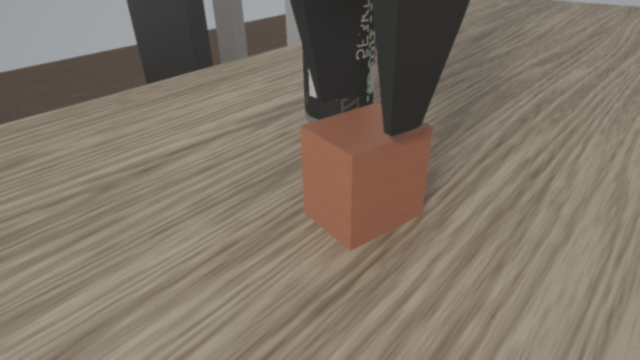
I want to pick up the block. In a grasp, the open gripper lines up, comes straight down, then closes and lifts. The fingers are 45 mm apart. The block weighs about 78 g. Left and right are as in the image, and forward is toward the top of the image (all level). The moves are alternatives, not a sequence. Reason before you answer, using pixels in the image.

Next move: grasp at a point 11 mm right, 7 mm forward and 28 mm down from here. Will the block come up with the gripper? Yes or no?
Open fingertips: [356, 144] and [416, 179]
Their height above the table: 26 mm
Way in: clear.
The fingers overlap it by 22 mm from their tips.
Width at the pads: 37 mm
Once gripped, the pads press on it head-on.
Weight: about 78 g
Center of mass: [364, 172], 13 mm horizontally from the middle of where it's gripped
The pads can hold that.
Answer: Yes

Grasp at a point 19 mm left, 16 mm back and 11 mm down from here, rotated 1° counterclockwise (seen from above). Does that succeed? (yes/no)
Open fingertips: [295, 134] and [355, 172]
Their height above the table: 44 mm
Way in: clear.
The fingers overlap it by 5 mm from their tips.
Width at the pads: 37 mm
Once gripped, the pads press on it head-on.
Weight: about 78 g
Center of mass: [364, 172], 21 mm horizontally from the middle of where it's gripped
The pads can hold that.
Answer: yes

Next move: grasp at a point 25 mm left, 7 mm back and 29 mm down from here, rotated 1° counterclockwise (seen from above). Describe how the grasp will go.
Open fingertips: [287, 160] and [339, 199]
Their height above the table: 25 mm
Way in: a finger hits the block at [357, 150].
Answer: A finger hits the block on the way in.

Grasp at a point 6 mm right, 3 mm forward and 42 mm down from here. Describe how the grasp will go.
Open fingertips: [346, 171] and [403, 210]
Their height above the table: 12 mm
Way in: clear.
The fingers overlap it by 37 mm from their tips.
Width at the pads: 38 mm
Once gripped, the pads press on it head-on.
Weight: about 78 g
Center of mass: [364, 172], 6 mm horizontally from the middle of where it's gripped
The pads can hold that.
Answer: It's held firmly, and lifts cleanly.

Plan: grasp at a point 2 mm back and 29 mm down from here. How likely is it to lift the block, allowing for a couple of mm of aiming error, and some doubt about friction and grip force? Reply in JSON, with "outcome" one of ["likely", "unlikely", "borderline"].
Open fingertips: [336, 154] and [396, 192]
Their height above the table: 25 mm
Way in: clear.
The fingers overlap it by 23 mm from their tips.
Width at the pads: 37 mm
Once gripped, the pads press on it head-on.
Weight: about 78 g
Center of mass: [364, 172], 1 mm horizontally from the middle of where it's gripped
The pads can hold that.
Answer: {"outcome": "likely"}
